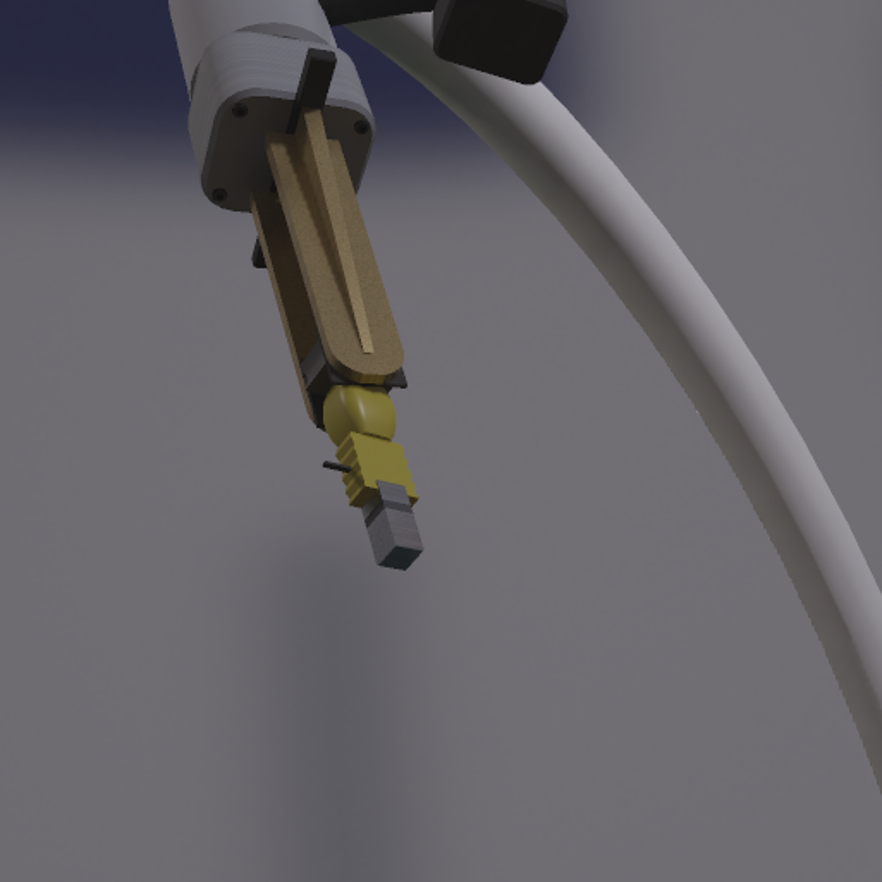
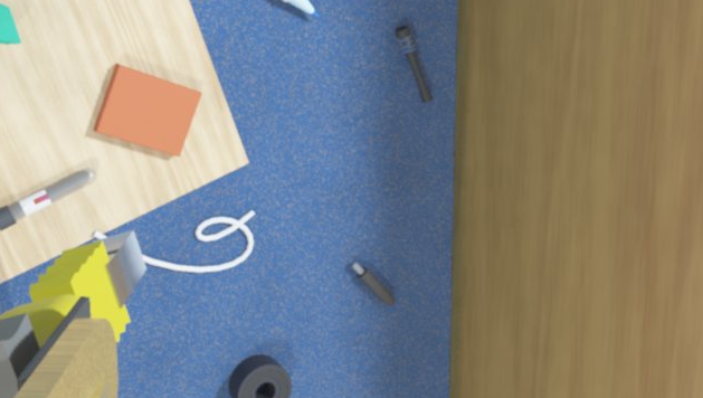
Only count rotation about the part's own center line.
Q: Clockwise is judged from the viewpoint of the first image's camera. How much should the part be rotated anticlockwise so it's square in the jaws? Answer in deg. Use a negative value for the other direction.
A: 16
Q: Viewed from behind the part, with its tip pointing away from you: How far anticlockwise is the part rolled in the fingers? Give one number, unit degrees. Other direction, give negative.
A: 16
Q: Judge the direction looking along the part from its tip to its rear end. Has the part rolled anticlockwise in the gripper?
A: no
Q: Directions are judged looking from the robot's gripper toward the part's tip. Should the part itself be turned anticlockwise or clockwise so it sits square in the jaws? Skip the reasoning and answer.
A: clockwise
